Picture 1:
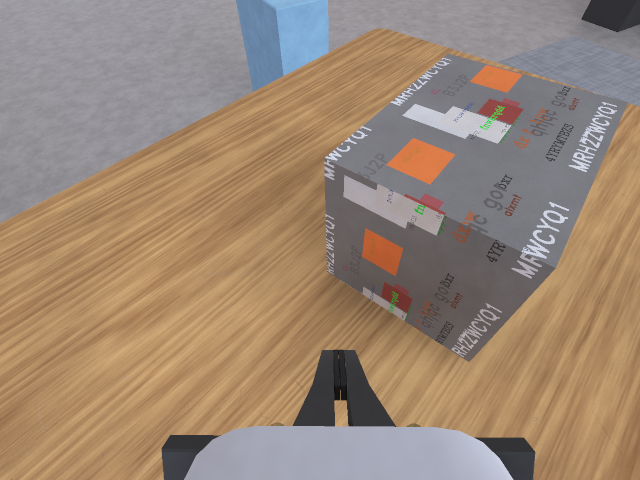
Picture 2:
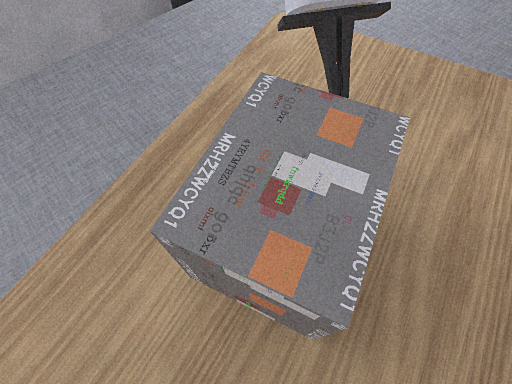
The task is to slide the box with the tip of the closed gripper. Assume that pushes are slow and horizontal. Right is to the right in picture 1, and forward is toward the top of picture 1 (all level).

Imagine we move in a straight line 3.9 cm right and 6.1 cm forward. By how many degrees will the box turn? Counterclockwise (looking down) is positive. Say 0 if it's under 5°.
0

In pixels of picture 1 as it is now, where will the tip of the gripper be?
(403, 248)
